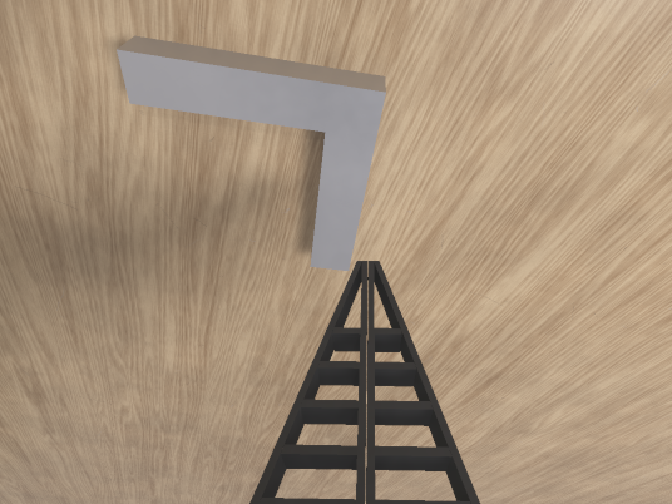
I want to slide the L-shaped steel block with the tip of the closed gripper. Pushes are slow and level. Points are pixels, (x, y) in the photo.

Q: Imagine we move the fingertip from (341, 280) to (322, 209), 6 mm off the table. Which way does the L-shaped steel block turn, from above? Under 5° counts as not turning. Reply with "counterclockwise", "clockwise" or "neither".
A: neither

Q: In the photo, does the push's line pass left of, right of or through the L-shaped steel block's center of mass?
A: Through it

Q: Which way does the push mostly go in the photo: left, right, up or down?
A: up
